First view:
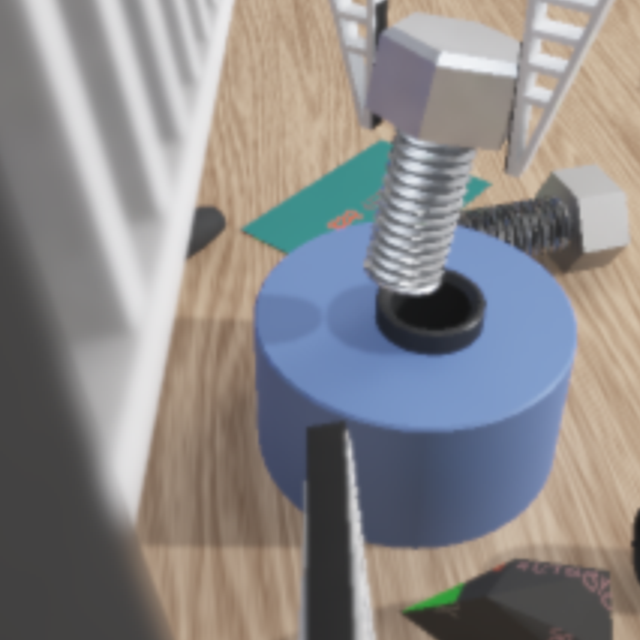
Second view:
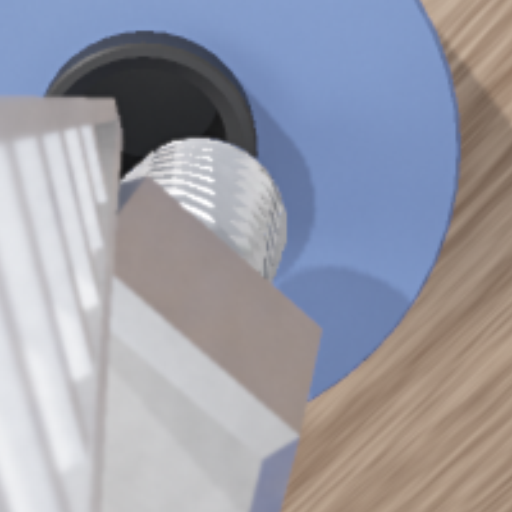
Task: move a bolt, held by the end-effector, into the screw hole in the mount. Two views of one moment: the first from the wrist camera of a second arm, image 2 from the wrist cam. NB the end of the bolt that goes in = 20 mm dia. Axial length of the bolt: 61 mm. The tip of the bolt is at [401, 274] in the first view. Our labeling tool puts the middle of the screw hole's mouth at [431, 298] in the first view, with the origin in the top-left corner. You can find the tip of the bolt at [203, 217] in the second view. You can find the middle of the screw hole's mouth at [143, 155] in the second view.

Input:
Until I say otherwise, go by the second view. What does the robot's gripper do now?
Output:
Swing the bolt's back end 12° right and 3° away from the camera, pivoting on its tip. Move the bolt 7.2 mm left and 4.4 mm toward the camera. Then slide it straight in.
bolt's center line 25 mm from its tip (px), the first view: [424, 183]
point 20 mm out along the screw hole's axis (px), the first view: [437, 232]
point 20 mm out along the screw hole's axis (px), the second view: [138, 216]
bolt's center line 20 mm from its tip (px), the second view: [167, 281]
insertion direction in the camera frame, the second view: [-0.06, -0.44, 0.89]
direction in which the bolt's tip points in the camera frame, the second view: [0.14, -0.39, 0.91]
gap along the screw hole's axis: 9.1 mm
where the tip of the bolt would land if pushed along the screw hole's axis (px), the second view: [202, 189]
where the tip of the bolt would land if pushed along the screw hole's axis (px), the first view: [399, 303]
